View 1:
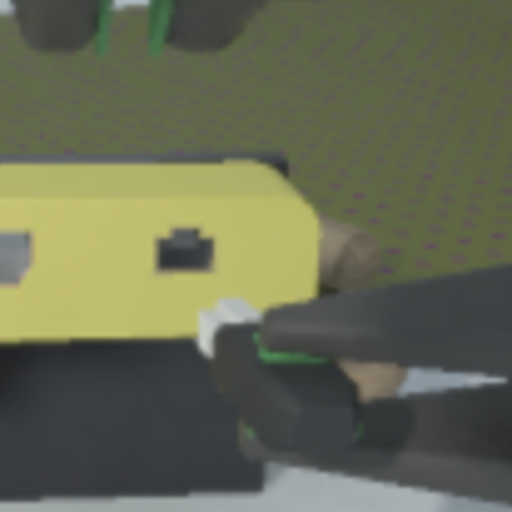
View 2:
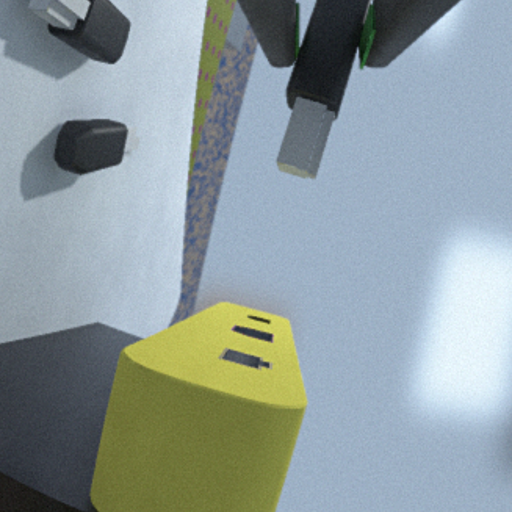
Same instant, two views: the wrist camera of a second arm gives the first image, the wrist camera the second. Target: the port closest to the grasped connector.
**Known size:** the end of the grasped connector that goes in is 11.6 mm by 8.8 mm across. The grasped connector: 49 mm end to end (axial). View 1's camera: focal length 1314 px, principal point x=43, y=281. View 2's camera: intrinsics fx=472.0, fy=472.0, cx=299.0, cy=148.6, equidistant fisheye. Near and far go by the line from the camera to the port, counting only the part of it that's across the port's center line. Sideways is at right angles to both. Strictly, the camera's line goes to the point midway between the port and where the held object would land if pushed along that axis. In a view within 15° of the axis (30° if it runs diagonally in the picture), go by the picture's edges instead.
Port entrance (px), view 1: x=184, y=255
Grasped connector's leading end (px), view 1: x=227, y=326
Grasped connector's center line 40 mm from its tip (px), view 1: x=303, y=406
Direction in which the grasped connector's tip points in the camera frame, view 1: [-0.17, -0.29, 0.94]
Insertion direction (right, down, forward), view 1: [-0.09, -0.34, 0.94]
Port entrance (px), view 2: x=242, y=358
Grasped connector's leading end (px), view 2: x=291, y=171
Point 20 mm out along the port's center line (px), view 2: x=266, y=268
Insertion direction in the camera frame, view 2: [-0.25, 0.93, -0.26]
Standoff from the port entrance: 41.8 mm
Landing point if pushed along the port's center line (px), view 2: x=241, y=358
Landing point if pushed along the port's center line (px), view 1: x=185, y=255

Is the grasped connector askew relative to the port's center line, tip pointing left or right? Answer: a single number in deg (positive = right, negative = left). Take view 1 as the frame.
-5

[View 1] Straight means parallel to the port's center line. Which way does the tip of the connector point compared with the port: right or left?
Left

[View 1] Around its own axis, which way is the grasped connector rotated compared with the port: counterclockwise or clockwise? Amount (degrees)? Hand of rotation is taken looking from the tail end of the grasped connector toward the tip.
Clockwise, 2°

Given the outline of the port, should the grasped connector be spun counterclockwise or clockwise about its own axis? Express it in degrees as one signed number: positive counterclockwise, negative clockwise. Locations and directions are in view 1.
2
